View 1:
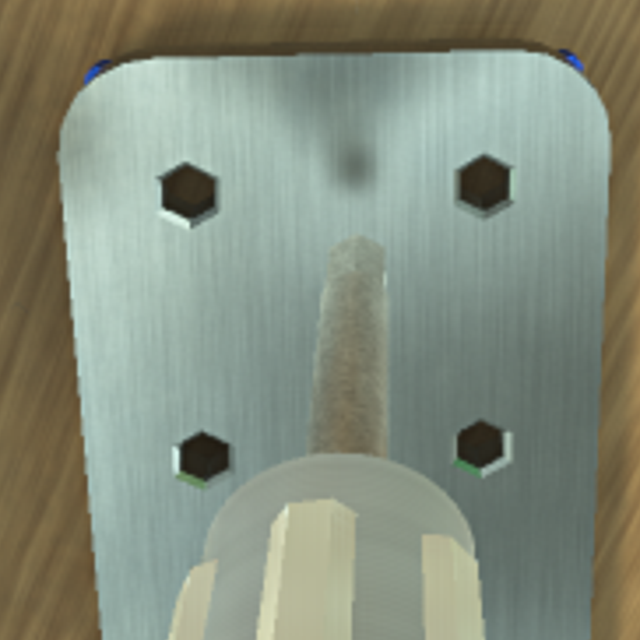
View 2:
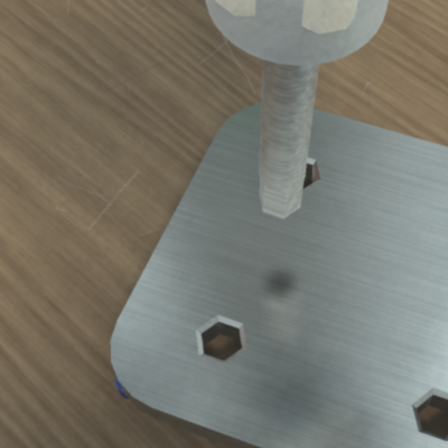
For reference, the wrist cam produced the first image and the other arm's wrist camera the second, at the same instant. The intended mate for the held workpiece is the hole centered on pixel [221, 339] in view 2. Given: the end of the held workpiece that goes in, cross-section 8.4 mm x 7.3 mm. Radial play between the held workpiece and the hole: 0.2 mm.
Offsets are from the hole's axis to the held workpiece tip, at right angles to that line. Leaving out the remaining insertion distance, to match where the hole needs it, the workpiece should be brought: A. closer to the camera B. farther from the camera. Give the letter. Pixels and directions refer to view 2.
A

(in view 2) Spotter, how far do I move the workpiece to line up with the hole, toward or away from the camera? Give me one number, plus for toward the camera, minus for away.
+21 mm

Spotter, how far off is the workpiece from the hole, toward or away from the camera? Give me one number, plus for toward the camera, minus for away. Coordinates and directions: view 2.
-21 mm

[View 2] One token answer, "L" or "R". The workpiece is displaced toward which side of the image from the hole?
R

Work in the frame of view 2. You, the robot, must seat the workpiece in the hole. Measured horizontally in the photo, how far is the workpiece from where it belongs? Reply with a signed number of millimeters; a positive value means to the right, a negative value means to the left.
+13 mm

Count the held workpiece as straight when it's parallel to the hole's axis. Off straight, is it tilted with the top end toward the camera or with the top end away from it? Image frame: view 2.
Top toward

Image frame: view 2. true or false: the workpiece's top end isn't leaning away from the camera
true

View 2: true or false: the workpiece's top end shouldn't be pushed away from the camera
false

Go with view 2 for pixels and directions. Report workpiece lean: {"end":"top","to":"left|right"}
{"end":"top","to":"right"}

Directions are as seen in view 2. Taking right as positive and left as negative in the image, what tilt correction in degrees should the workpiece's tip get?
2°

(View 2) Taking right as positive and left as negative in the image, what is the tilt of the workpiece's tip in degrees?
-2°
